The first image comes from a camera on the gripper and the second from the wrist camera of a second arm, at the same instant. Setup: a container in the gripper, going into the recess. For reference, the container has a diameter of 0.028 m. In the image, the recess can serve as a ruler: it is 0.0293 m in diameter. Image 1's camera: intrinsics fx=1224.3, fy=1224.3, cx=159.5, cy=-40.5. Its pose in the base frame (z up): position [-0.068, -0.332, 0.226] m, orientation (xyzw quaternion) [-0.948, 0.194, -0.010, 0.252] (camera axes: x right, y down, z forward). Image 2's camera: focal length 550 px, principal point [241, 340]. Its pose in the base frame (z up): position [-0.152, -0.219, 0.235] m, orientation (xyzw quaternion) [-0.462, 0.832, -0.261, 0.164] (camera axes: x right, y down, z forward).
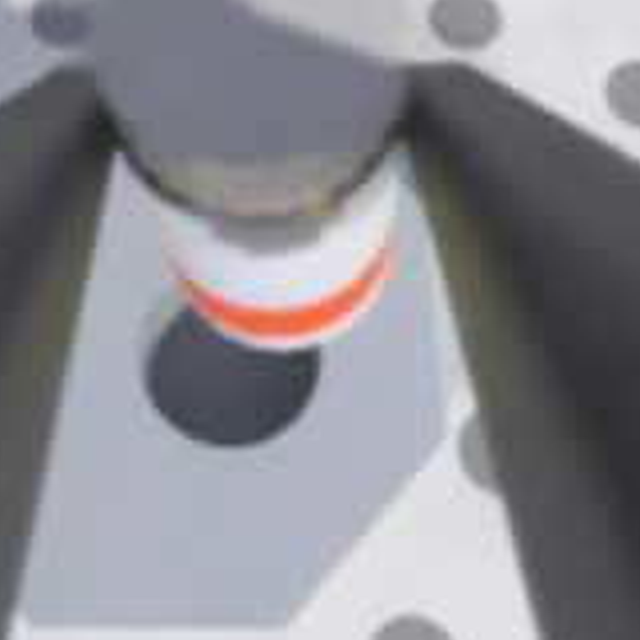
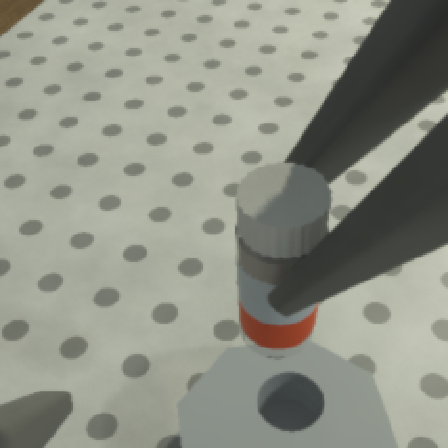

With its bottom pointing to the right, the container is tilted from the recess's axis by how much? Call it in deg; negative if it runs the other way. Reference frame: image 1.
2.9
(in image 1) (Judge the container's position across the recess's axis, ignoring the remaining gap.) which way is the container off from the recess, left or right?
right
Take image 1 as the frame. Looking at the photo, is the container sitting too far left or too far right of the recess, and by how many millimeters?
Too far right, 7.9 mm
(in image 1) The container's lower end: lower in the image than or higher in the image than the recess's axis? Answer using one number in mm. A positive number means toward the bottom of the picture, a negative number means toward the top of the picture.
-5.3
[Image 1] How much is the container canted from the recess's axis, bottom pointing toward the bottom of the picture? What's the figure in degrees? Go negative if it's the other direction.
0.1
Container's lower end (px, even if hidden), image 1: [279, 242]
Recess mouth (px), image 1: [229, 350]
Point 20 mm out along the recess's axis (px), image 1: [225, 322]
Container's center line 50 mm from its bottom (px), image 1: [256, 94]
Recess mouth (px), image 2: [290, 400]
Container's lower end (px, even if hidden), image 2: [276, 329]
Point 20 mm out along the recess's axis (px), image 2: [292, 376]
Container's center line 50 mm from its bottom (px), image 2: [281, 237]
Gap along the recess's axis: 42.1 mm
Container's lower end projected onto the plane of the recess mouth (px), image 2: [274, 387]
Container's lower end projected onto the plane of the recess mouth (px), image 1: [277, 315]
